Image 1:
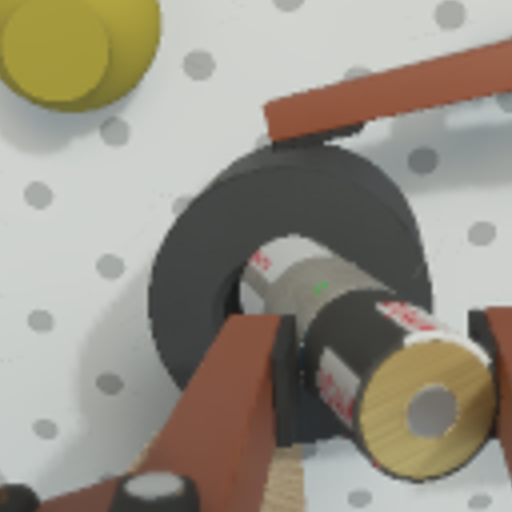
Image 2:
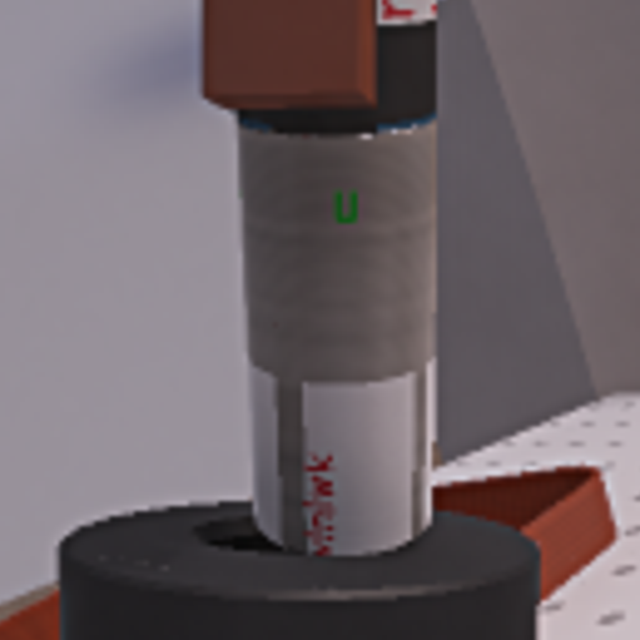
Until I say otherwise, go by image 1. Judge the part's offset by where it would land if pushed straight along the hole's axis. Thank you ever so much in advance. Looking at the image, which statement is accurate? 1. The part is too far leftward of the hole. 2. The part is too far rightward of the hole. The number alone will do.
2

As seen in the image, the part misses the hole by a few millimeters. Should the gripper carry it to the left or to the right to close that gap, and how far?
To the left, 1.3 mm

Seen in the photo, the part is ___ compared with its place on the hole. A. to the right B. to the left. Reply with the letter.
A

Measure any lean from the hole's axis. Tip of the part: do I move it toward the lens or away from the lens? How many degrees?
Toward the lens, 8°

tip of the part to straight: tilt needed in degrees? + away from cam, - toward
-8°

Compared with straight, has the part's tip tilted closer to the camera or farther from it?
Farther from the camera.

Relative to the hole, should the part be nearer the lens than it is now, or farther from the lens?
Farther

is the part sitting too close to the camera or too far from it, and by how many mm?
too close to the camera, 6.8 mm

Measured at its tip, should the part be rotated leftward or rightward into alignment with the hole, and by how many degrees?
Rightward, 17°

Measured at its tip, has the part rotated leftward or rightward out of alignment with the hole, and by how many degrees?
Leftward, 17°
